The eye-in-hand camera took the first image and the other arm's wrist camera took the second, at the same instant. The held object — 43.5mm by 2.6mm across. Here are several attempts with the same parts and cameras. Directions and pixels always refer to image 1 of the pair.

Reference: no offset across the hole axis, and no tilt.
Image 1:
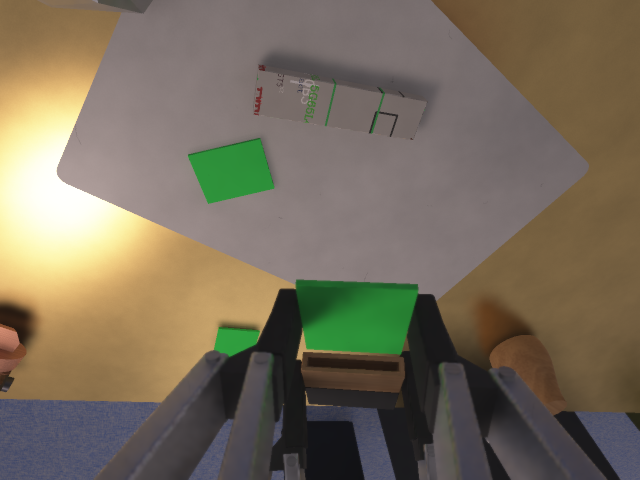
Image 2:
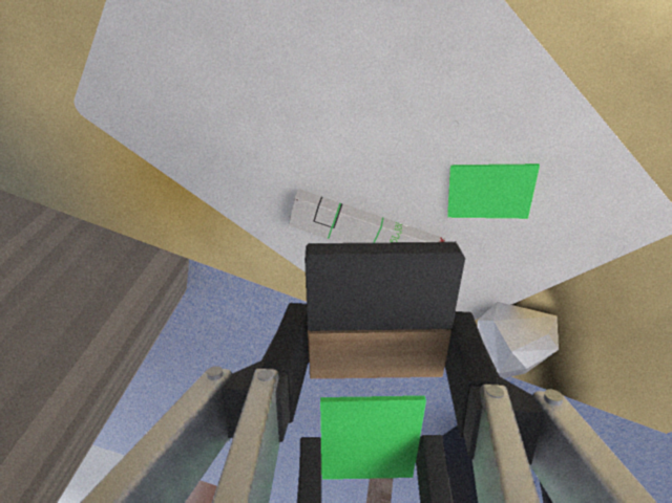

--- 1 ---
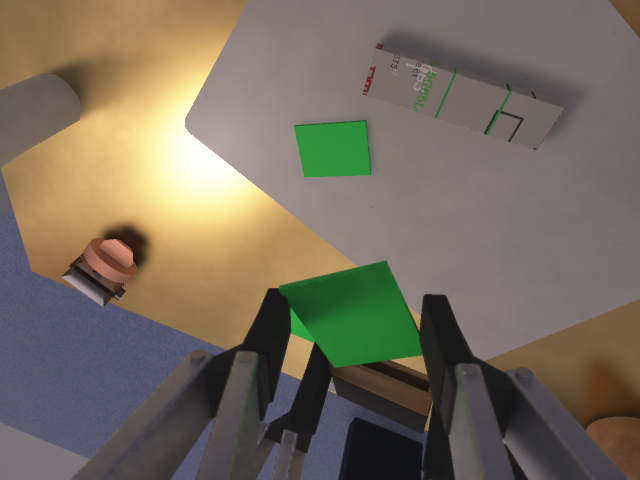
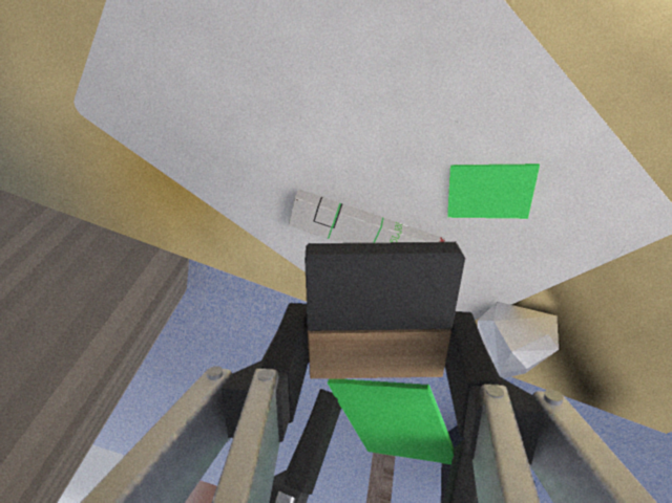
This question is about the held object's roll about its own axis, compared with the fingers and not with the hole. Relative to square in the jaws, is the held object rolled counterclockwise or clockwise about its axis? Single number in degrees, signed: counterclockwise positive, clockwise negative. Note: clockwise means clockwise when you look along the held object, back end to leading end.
-2

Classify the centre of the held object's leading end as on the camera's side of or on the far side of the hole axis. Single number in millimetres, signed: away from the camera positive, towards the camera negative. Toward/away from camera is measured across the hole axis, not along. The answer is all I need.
+0.1

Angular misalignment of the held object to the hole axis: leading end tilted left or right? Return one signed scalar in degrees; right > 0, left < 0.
+19

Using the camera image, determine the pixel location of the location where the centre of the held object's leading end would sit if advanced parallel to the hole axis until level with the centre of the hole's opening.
(379, 366)

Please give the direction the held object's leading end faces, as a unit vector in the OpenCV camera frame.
[0.42, 0.72, 0.55]

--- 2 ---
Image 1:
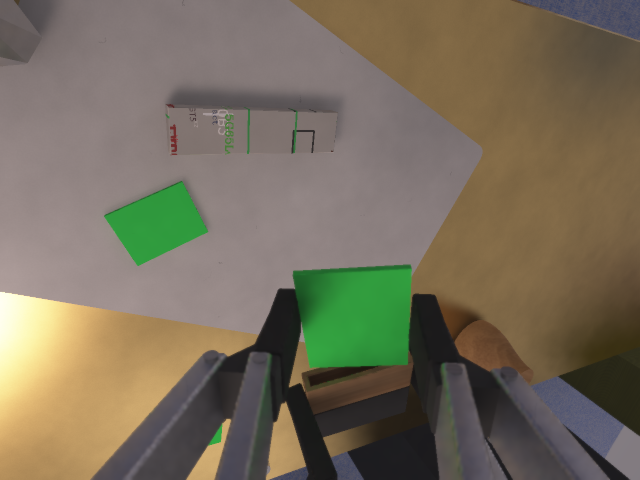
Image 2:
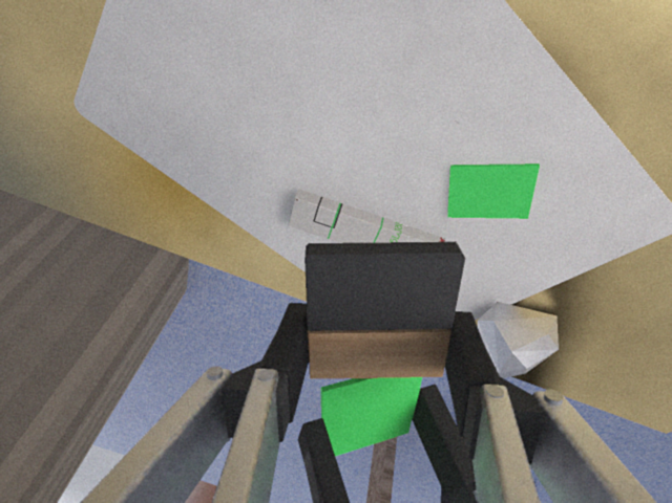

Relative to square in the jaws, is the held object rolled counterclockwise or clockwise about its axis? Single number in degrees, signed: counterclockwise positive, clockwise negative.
+3

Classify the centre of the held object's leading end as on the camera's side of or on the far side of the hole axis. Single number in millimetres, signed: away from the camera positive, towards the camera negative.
-0.4

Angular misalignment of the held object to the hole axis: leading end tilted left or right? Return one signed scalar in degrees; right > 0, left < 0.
+2

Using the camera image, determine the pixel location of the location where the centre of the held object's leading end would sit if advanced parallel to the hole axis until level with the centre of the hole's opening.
(358, 367)

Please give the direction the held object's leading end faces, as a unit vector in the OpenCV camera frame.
[0.11, 0.81, 0.58]

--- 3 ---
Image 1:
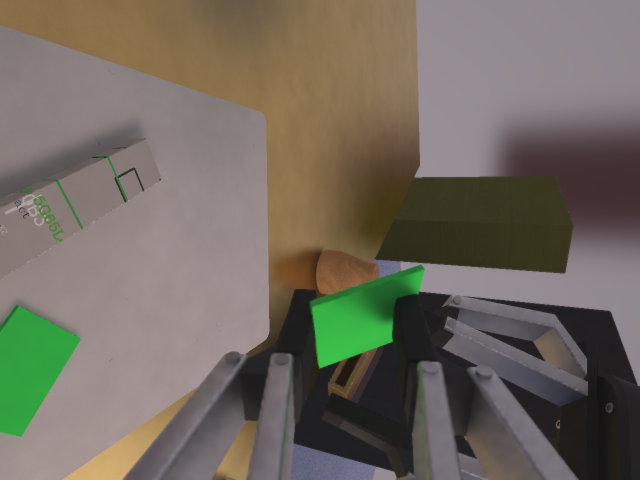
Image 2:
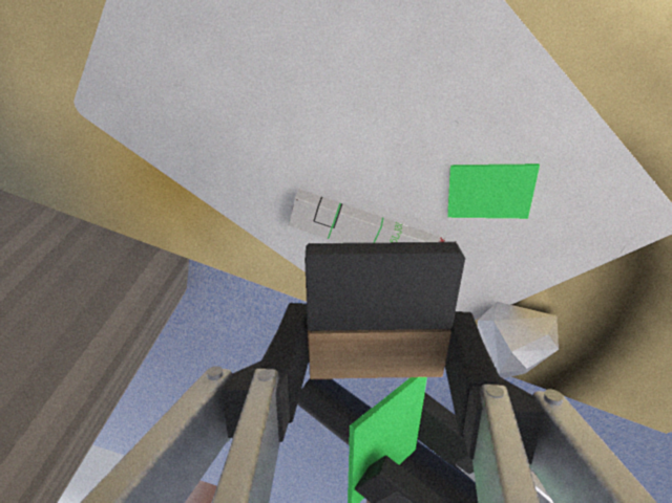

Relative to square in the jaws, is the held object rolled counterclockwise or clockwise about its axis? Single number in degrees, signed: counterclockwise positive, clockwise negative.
+24

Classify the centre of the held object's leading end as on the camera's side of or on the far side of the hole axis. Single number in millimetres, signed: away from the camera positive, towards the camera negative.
-7.7

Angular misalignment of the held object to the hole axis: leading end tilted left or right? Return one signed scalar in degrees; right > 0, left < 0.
0

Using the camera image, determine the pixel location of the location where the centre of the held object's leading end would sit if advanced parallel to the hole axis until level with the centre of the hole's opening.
(361, 359)

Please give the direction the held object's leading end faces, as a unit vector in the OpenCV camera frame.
[0.05, 0.63, 0.77]

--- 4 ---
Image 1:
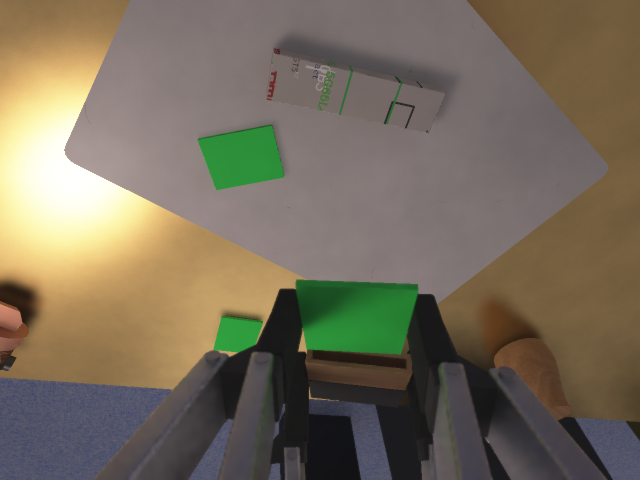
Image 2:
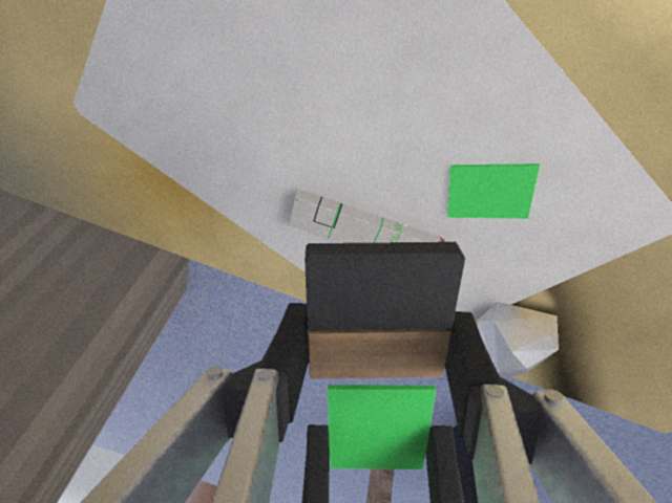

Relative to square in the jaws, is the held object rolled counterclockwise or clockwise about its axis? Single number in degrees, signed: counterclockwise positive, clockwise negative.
0

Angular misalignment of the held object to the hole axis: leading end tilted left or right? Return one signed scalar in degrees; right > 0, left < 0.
+1

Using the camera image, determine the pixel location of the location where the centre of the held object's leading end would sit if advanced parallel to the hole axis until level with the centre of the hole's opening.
(352, 358)

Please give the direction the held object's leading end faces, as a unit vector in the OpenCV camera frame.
[0.05, 0.63, 0.78]
